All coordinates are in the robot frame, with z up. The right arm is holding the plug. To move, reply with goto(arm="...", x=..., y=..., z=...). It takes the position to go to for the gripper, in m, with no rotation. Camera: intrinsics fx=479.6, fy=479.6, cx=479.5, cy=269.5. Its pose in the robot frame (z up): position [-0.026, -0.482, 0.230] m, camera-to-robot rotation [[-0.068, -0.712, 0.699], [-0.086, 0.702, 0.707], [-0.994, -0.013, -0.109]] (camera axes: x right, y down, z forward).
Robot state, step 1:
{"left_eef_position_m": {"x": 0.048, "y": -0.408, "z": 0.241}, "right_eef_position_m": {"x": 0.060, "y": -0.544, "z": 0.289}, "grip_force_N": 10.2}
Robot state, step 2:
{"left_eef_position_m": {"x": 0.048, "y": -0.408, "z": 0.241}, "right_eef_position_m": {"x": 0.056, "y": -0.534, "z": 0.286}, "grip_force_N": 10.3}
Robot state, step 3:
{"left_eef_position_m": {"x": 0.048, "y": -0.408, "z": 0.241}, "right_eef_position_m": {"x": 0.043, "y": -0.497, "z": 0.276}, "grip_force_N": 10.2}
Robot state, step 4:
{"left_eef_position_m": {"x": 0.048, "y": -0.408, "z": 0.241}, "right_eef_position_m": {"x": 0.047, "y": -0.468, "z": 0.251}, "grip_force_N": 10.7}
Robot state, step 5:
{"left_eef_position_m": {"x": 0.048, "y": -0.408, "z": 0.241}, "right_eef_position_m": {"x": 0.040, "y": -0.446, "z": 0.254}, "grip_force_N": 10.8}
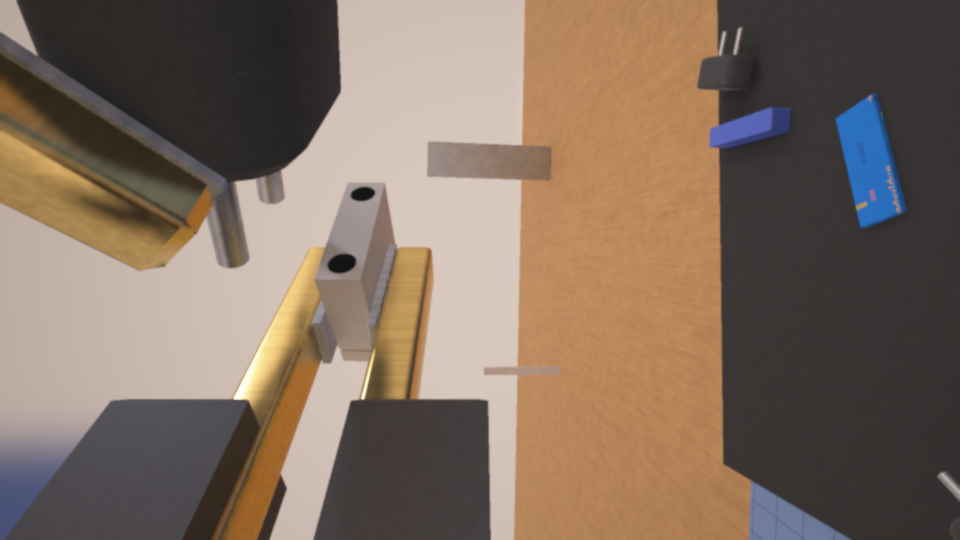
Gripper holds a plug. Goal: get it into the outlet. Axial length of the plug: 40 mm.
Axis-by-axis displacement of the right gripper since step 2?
{"x": -0.016, "y": 0.088, "z": -0.032}

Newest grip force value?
10.8 N

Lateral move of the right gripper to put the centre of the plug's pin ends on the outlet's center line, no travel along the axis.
goto(arm="right", x=0.045, y=-0.447, z=0.239)
